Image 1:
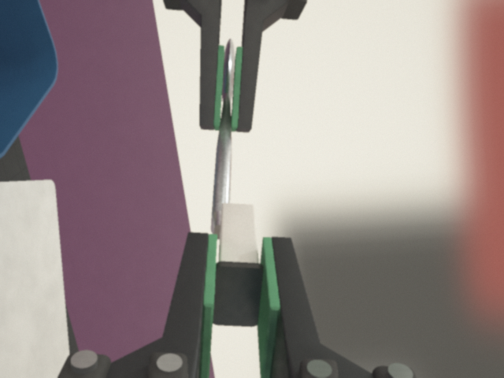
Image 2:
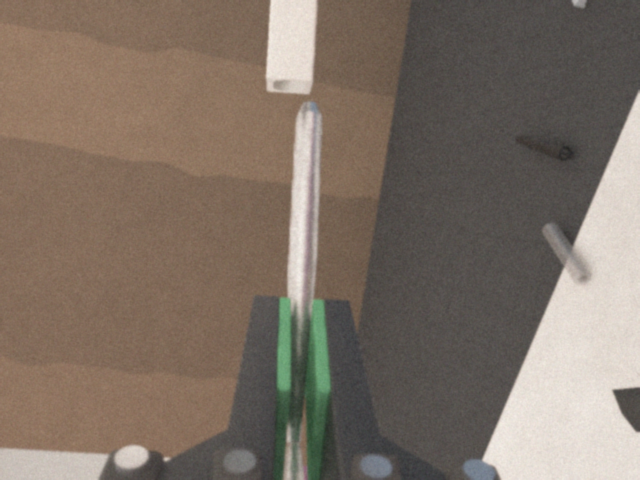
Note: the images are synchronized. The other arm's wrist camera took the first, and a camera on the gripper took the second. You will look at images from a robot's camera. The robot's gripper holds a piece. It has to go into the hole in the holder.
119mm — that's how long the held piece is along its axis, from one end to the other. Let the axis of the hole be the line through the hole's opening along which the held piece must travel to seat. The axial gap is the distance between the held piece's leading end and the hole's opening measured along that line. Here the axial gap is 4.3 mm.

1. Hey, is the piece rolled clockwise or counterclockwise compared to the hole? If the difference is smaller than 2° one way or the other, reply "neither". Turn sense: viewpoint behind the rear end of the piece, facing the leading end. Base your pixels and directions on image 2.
neither

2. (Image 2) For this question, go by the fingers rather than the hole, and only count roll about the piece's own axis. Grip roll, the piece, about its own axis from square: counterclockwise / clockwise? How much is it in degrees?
0.0°

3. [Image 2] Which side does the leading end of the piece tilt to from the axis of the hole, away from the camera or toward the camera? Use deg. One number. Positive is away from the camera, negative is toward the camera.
+19.3

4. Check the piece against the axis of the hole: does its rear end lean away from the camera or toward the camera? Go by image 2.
toward

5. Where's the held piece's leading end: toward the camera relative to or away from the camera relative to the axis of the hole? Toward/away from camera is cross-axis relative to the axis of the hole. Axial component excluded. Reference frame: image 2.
away
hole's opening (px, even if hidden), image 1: [236, 227]
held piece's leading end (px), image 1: [219, 232]
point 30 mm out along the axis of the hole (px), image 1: [235, 188]
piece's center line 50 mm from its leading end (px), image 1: [224, 138]
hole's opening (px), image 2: [289, 86]
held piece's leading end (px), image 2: [309, 109]
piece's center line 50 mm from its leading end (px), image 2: [299, 310]
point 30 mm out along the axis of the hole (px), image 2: [281, 212]
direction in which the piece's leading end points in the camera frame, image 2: [0.04, -0.95, 0.30]
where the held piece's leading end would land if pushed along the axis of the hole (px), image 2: [310, 91]
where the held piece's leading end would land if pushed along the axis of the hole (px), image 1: [219, 238]
